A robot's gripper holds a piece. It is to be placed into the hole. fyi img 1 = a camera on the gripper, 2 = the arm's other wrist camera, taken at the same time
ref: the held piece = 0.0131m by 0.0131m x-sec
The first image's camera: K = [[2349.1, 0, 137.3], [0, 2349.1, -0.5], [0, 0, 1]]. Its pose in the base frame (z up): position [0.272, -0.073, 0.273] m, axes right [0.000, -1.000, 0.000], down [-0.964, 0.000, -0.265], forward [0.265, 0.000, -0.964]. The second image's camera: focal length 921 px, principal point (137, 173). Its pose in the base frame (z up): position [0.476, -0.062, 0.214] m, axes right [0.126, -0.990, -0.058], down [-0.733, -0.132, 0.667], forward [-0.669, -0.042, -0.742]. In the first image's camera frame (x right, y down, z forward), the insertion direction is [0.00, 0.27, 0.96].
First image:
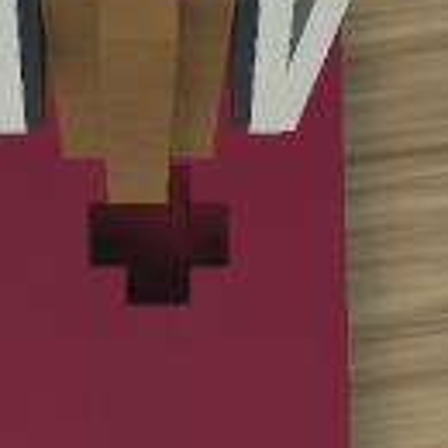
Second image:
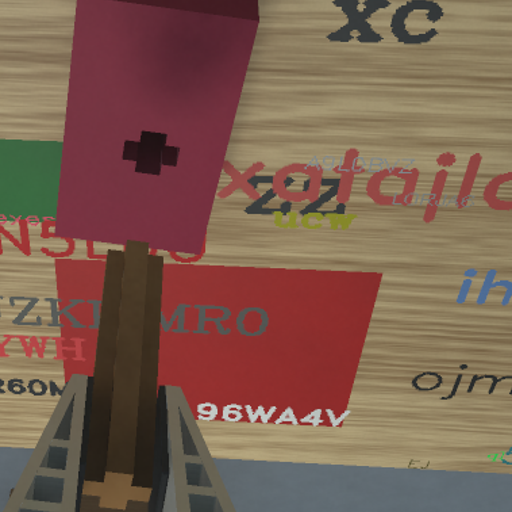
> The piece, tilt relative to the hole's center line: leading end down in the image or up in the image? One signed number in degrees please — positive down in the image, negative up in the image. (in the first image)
0
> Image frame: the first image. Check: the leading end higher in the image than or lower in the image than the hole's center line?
higher
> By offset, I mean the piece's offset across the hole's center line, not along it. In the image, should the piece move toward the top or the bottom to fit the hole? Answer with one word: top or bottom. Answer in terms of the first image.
bottom
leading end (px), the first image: (137, 131)
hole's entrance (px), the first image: (158, 233)
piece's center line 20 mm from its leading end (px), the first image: (137, 79)
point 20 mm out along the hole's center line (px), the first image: (159, 199)
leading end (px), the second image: (134, 260)
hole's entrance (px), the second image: (150, 153)
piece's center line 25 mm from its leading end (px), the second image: (127, 346)
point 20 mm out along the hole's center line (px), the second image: (147, 204)
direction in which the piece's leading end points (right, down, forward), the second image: [0.06, -0.67, 0.74]
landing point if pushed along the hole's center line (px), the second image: (143, 146)
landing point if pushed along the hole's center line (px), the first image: (137, 213)
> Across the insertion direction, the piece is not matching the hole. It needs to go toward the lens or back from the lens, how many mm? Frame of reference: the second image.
Back from the lens, 2 mm.
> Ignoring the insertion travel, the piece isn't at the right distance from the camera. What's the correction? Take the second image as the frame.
Move it farther from the camera.
